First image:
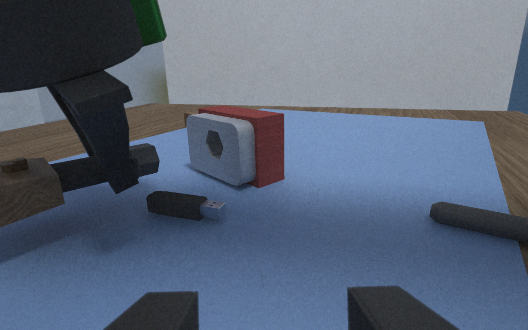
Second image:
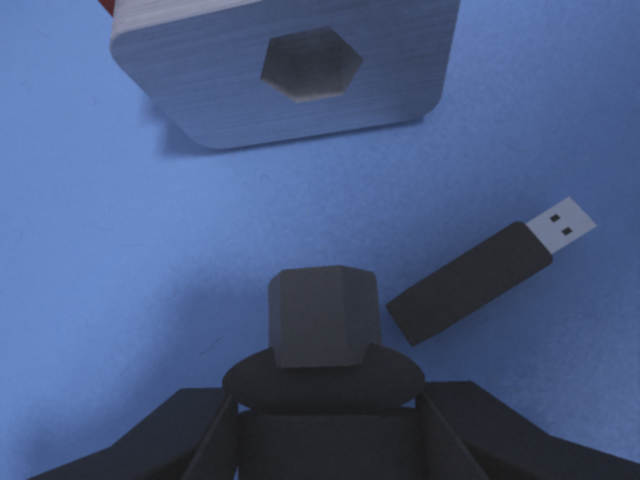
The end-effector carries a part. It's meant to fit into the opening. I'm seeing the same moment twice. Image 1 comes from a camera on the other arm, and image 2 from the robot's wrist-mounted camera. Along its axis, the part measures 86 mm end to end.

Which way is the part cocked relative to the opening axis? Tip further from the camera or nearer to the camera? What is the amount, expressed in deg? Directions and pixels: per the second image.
0°
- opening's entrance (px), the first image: (214, 144)
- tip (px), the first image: (153, 157)
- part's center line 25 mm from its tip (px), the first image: (110, 166)
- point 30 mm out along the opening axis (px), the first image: (175, 153)
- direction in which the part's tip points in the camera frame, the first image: [0.75, -0.22, 0.63]
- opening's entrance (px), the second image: (310, 69)
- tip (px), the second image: (320, 275)
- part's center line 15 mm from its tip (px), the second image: (324, 363)
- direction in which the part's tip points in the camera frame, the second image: [-0.04, -0.96, 0.27]
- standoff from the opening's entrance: 45 mm
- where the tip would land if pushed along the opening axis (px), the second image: (310, 68)
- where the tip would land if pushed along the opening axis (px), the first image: (214, 144)
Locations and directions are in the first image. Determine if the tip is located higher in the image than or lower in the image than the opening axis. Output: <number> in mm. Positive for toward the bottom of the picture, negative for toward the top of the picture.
0
